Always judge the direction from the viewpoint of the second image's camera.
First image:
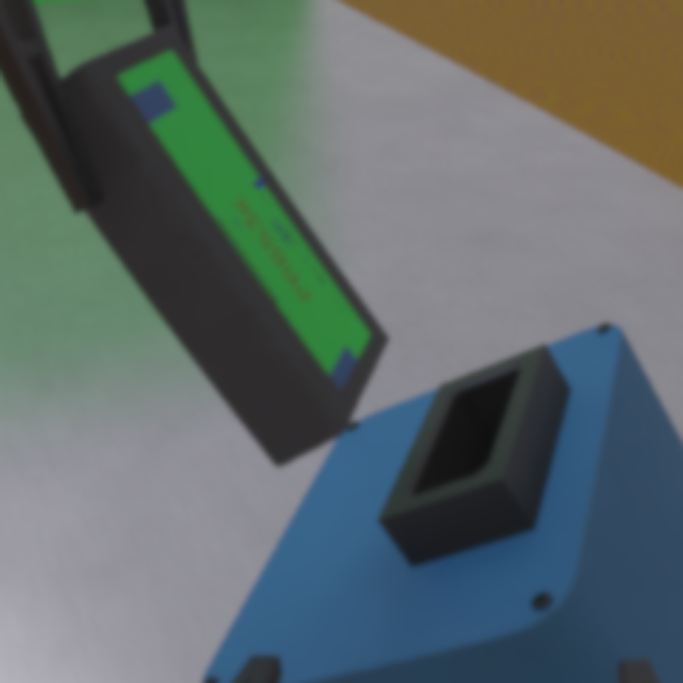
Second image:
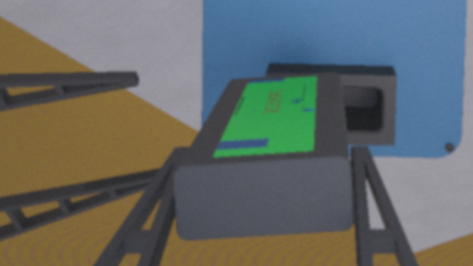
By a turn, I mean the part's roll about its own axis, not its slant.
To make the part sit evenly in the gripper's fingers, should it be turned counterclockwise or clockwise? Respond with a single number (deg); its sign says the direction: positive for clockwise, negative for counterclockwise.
3

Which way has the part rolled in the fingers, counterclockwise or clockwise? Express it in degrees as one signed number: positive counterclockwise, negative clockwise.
3
